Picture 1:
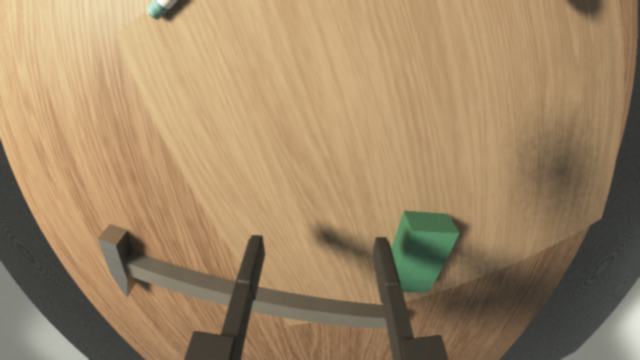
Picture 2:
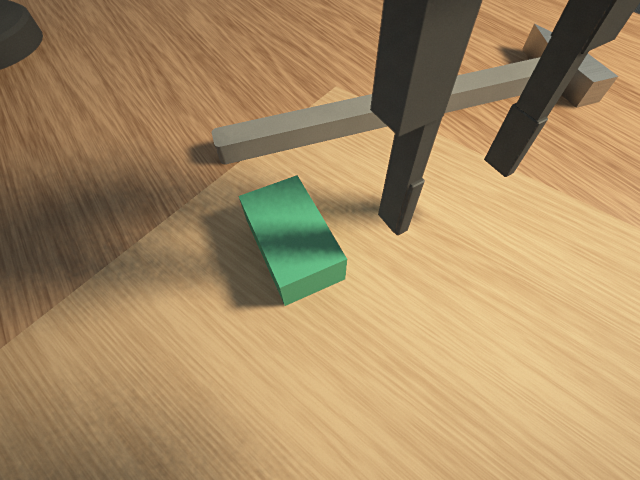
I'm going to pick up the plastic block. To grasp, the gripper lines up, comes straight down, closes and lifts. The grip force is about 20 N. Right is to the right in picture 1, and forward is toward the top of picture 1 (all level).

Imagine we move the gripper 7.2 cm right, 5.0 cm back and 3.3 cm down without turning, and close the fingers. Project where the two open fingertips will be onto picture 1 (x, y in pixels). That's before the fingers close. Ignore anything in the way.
[376, 264] and [447, 260]

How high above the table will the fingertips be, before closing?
0.3 cm

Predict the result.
It's held firmly, and lifts cleanly.

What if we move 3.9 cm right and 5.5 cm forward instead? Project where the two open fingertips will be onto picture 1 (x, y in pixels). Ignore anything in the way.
[340, 149] and [464, 154]

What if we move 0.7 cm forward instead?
[262, 234] and [375, 236]

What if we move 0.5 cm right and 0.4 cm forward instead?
[272, 239] and [383, 240]
